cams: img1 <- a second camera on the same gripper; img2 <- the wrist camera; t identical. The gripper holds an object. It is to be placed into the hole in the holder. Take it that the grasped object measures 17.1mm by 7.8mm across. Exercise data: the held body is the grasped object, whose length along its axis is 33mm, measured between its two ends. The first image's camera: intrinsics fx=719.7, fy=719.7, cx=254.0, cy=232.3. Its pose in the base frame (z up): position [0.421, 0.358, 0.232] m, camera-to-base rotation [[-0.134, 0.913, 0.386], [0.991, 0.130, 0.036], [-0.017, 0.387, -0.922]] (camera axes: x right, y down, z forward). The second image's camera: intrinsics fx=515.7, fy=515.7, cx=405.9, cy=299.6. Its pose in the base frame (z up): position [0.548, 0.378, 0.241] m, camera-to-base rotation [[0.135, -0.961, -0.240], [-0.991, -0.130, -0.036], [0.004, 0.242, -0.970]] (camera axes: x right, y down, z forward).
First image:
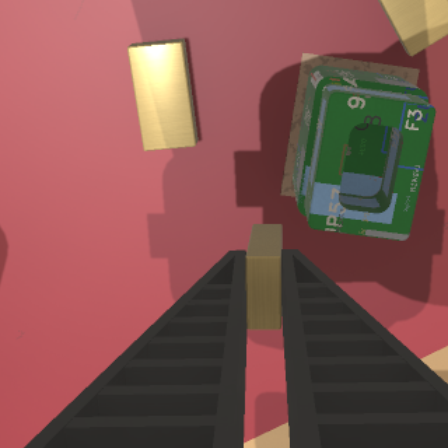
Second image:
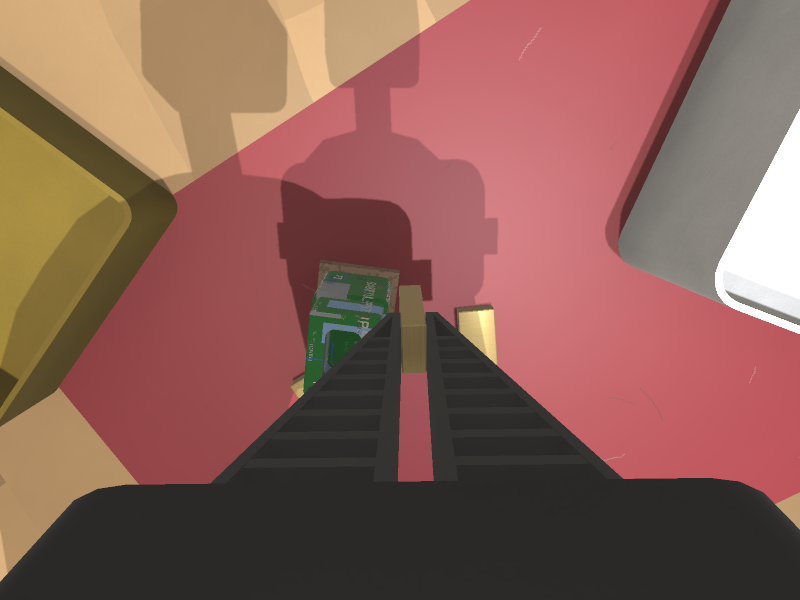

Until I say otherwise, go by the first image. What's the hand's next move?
Swing the object's rear end 6° away from the viewer, pivoting on its tip. Twist it 9° clockwise, as seen from its rear end. Shift the object 0.0320 m to the right and 0.0145 m toward the viewer. Then guide it straight in.
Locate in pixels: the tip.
(267, 255)
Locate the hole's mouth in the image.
(370, 169)
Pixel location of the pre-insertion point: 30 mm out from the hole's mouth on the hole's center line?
(390, 200)
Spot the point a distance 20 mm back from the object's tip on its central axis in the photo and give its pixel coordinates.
(265, 276)
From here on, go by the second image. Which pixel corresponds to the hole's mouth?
(341, 358)
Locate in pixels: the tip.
(410, 306)
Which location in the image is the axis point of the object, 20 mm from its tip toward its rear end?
(412, 330)
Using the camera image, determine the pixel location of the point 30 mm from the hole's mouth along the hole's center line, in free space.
(330, 396)
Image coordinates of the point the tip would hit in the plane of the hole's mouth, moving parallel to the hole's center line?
(410, 303)
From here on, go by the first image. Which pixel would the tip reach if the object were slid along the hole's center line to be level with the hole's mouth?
(267, 250)
